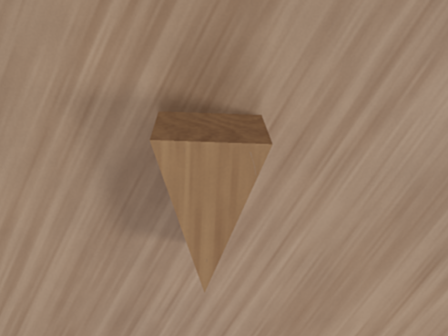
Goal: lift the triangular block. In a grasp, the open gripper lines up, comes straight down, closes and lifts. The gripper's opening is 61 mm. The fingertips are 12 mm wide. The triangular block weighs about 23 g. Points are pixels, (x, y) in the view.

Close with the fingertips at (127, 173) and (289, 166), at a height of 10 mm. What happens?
It's held firmly, and lifts cleanly.
